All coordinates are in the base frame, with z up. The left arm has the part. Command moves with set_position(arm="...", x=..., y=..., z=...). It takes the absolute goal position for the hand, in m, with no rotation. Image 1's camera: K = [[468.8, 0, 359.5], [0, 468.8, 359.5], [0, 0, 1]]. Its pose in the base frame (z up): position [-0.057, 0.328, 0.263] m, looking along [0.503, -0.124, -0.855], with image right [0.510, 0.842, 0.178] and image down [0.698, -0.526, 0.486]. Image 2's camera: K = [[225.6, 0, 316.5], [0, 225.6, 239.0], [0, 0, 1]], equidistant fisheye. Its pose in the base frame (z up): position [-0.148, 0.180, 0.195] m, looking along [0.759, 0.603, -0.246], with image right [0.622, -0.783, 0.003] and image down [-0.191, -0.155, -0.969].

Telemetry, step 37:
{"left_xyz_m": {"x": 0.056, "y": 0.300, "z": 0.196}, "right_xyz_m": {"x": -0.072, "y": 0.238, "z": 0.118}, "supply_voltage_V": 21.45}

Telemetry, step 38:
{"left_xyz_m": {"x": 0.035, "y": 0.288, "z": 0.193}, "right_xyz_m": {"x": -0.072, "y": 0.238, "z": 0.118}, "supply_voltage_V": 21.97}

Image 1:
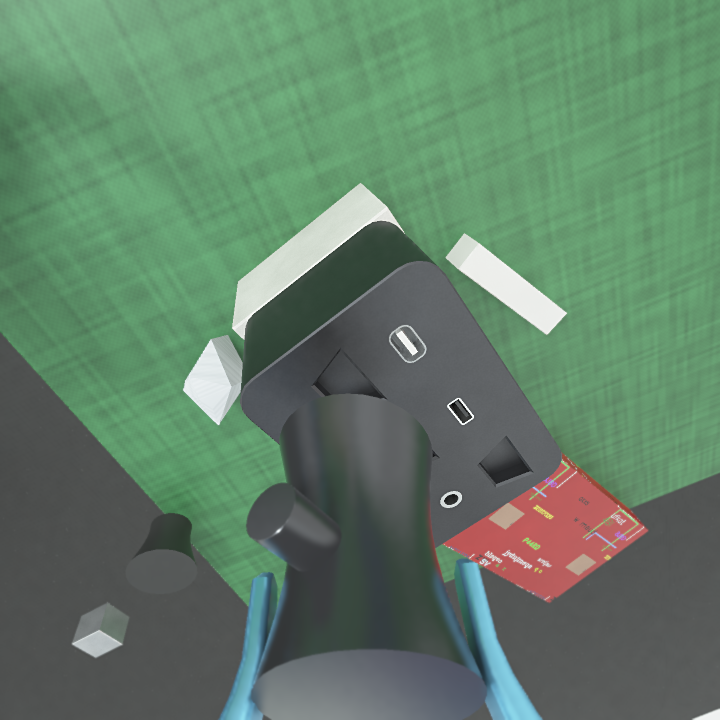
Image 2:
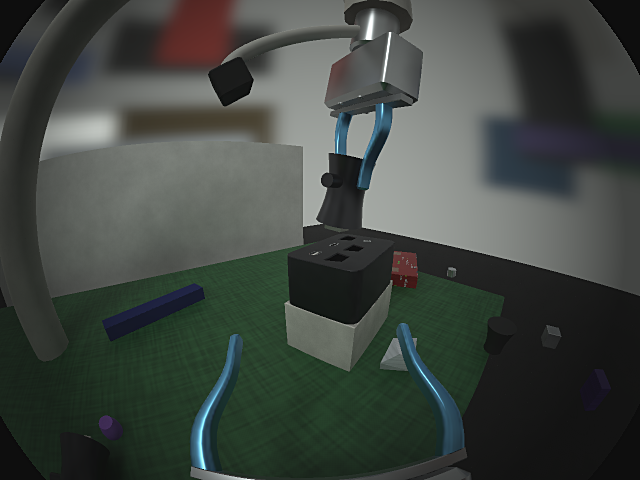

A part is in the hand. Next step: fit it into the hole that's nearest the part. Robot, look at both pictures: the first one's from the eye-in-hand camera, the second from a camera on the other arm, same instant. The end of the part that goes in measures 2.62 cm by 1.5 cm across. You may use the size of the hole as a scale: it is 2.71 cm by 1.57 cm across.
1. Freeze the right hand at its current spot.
set_position(arm="right", x=-0.072, y=0.238, z=0.118)
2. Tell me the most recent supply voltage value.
21.97 V
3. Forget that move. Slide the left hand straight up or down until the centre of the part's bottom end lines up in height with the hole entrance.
set_position(arm="left", x=0.035, y=0.288, z=0.163)
